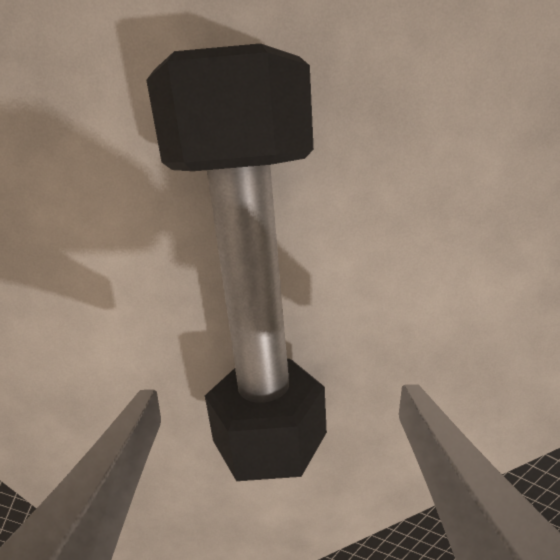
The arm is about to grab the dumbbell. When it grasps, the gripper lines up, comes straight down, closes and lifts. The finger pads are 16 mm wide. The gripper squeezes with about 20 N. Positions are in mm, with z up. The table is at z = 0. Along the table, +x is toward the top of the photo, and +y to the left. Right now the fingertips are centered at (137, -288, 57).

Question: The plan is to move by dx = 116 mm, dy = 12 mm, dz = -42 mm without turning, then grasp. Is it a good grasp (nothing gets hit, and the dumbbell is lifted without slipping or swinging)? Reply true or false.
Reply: false

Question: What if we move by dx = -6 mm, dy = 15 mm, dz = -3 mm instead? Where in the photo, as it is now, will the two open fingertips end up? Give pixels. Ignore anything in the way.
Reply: (125, 412) and (358, 407)

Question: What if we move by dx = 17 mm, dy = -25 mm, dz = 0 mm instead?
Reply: (224, 366) and (475, 361)
